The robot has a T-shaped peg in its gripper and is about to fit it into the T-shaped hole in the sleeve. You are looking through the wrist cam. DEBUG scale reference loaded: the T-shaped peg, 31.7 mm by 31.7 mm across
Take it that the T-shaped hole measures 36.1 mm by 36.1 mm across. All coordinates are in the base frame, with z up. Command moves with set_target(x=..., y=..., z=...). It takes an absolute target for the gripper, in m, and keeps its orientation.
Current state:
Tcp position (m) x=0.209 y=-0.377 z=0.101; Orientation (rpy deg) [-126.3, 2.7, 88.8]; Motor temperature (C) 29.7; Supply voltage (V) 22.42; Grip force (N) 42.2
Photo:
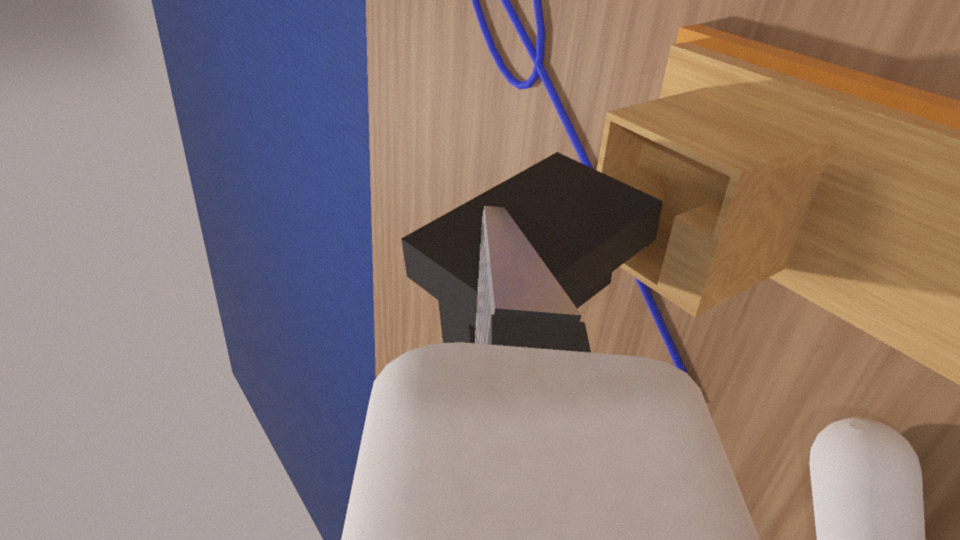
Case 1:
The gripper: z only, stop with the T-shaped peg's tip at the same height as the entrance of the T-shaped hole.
set_target(x=0.209, y=-0.377, z=0.092)
